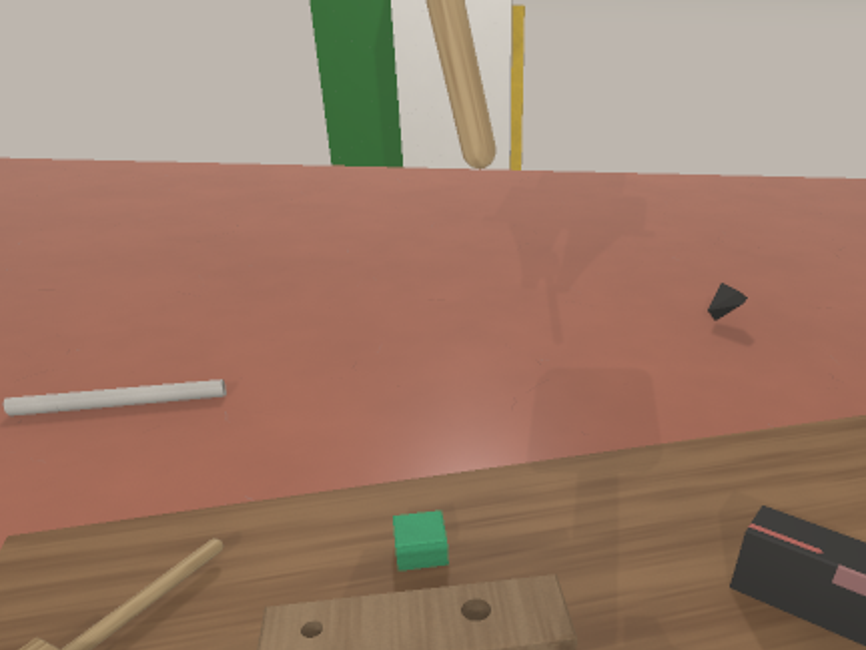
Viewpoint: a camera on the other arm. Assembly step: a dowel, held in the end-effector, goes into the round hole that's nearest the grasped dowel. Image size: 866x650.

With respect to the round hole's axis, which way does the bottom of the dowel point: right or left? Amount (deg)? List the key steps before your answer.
Bottom at [483, 168]
10 mm back along its center line: [464, 87]
If it were straight, that would be at [482, 85]
The difference has a component of 17.3 px left
At about 7.54 px/mm, that's 17.3 / 7.54 = 2.3 mm
Its rear end leans asin(2.3 / 10) = 13° that way, so its bottom points right
Answer: Right, 13°
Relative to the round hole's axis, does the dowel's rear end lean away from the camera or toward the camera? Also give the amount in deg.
Away, 7°
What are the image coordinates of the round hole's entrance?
[476, 609]
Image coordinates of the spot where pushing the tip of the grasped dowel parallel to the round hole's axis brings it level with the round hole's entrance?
[487, 611]
